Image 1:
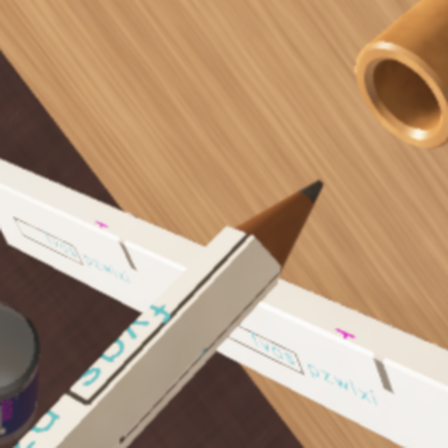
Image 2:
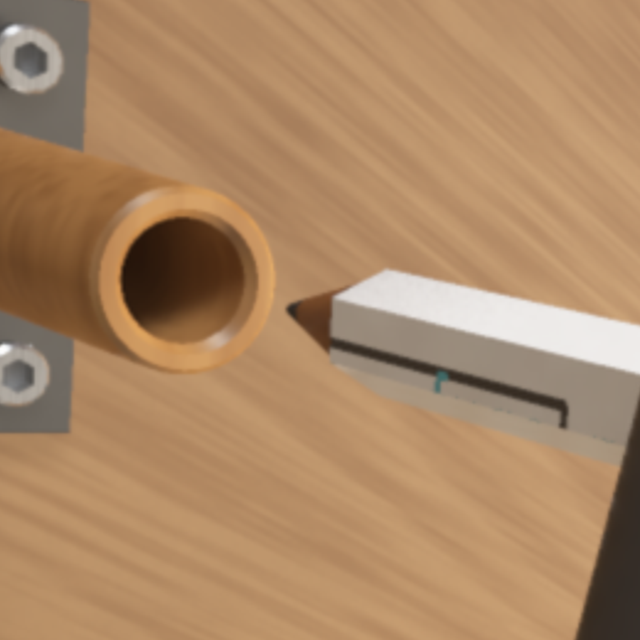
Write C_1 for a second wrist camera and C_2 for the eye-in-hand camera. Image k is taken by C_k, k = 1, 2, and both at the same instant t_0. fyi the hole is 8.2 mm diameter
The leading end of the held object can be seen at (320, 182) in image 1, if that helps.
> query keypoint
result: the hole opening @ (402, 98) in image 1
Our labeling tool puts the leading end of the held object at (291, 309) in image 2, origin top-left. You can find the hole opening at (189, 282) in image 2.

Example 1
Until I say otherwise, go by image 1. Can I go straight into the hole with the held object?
No. Swing the held object's rear end 5° toward the top of the picture, pivoting on its leading end. Shift the held object 1 mm toward the top of the picture. Then slide it straight in.
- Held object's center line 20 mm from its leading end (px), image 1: (180, 331)
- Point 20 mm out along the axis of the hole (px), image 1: (255, 224)
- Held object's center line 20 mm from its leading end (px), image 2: (486, 360)
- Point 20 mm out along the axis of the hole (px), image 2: (384, 349)
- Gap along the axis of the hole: 12 mm
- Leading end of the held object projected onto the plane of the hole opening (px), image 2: (177, 270)
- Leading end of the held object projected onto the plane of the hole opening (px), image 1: (407, 108)
